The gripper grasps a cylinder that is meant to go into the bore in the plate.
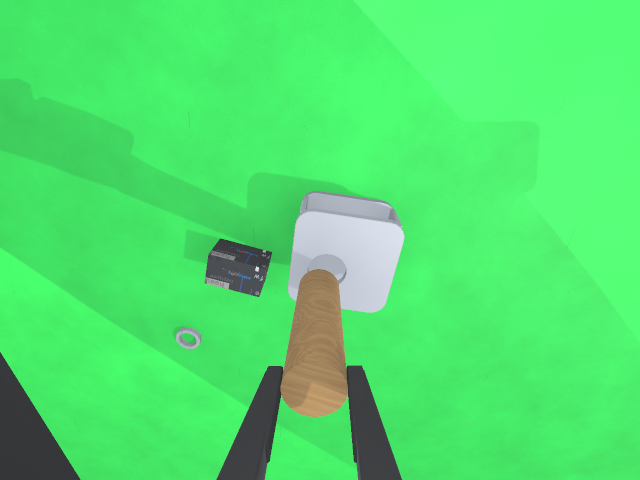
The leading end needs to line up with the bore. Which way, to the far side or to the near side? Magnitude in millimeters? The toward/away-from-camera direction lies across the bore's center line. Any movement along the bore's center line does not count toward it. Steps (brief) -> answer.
Leading end at (319, 287), bore at (326, 271)
Gap along the axis ≈ 11.2 mm
Pushed straight in, it lands at (319, 278)
Its miss has a component of 7.9 px to the far side
Scale that way ≈ 1.2 px/mm
Offset = 7.9 / 1.2 = 6.6 mm
Final answer: near side, 6.6 mm
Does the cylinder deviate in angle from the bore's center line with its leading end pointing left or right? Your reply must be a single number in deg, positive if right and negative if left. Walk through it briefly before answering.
Leading end at (319, 287)
50 mm back along its center line: (317, 328)
If it were straight, that would be at (314, 339)
The difference has a component of 1.8 px right
At about 1.85 px/mm, that's 1.8 / 1.85 = 1.0 mm
Its back end leans asin(1.0 / 50) = 1° that way, so its leading end points left
Final answer: -1
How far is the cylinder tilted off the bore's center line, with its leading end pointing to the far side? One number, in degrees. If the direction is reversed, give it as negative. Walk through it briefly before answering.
If it were straight, the cylinder would be seen about 35° from end-on
It's seen about 26° from end-on
Its back end leans 35 - 26 = 9° to the near side, so its leading end points to the far side
Final answer: 9
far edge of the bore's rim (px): (325, 287)
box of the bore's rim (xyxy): [307, 254, 346, 287]
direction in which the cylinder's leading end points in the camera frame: [0.03, -0.30, 0.95]
